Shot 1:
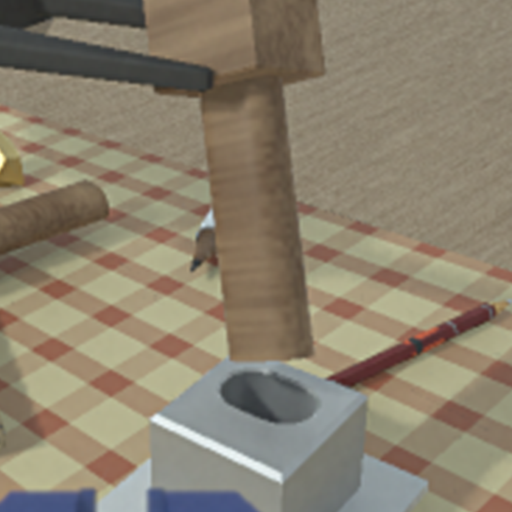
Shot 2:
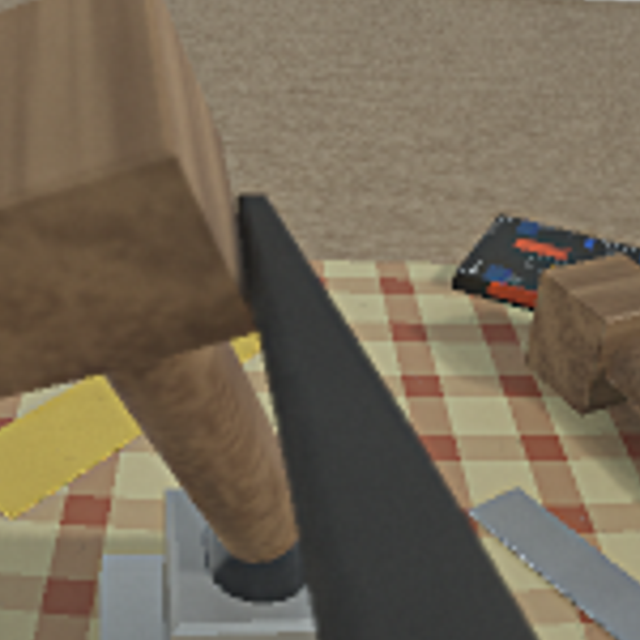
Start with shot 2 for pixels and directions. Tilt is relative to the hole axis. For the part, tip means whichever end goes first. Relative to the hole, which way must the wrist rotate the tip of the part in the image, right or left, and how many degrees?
Left, 16 degrees

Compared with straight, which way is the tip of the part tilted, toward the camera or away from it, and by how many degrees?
Away from the camera, 26°

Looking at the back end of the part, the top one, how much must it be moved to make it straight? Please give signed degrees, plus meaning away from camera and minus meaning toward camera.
+26°
